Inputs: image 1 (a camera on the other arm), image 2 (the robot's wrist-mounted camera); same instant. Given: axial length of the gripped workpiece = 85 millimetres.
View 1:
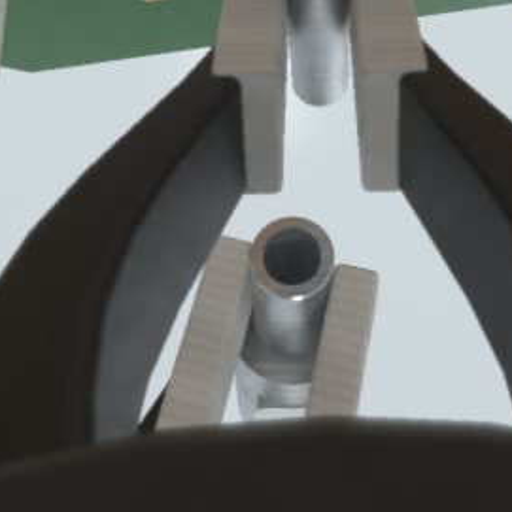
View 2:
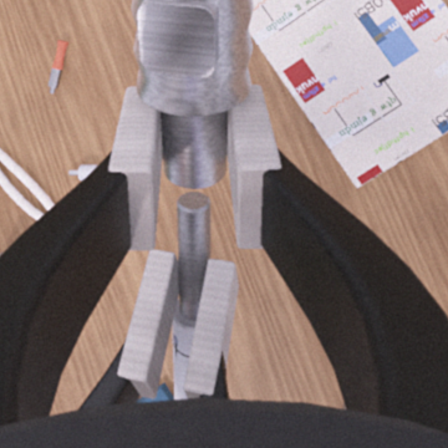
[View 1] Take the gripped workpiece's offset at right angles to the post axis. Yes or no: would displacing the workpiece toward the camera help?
No
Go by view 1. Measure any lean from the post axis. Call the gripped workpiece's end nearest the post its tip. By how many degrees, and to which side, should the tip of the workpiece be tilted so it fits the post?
2° to the left
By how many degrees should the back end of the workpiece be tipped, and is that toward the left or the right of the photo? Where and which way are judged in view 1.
2°, toward the right.
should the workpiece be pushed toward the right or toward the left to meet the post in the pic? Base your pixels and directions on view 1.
toward the right
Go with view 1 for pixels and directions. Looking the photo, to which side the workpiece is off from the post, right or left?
Left
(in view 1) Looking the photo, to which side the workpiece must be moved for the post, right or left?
Right
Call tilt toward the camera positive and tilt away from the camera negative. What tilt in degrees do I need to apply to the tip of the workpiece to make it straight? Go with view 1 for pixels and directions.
+6°
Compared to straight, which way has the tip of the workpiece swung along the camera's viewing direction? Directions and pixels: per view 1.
Away from the camera
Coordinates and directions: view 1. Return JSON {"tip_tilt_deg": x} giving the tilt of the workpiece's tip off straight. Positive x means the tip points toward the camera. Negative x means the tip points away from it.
{"tip_tilt_deg": -6}
